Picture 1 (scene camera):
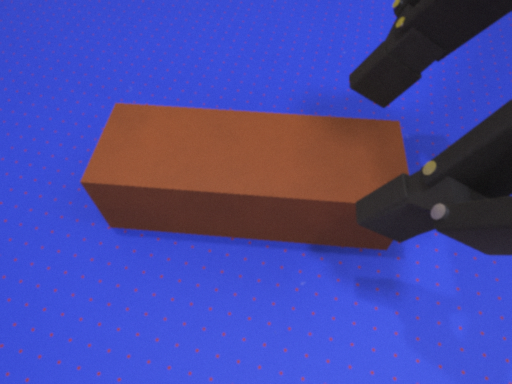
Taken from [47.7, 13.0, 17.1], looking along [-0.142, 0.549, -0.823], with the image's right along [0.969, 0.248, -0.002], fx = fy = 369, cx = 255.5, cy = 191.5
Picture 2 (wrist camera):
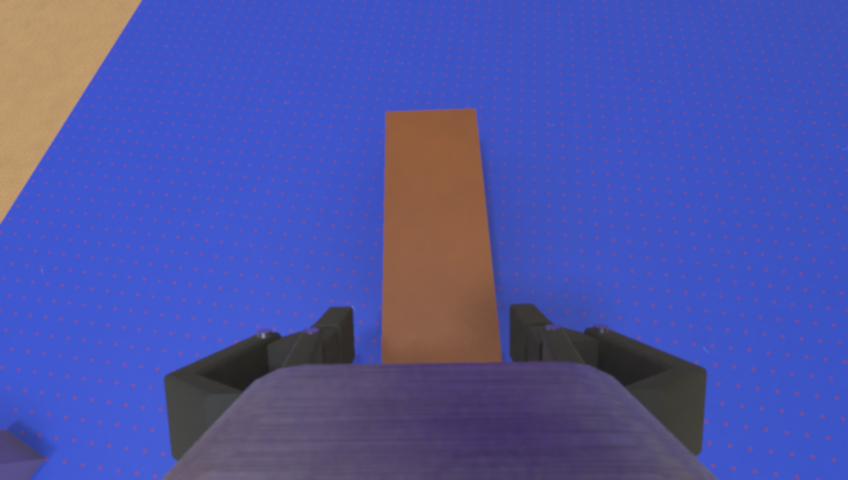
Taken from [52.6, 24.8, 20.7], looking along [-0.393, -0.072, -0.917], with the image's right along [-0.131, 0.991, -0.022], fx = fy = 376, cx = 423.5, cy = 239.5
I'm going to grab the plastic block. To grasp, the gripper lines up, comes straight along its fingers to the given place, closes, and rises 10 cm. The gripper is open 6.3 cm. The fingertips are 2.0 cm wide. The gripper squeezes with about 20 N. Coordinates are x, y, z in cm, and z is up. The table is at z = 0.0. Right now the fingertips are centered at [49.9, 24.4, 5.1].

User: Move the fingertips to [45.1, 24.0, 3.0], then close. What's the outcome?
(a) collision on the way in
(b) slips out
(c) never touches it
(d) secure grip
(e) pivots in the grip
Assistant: d
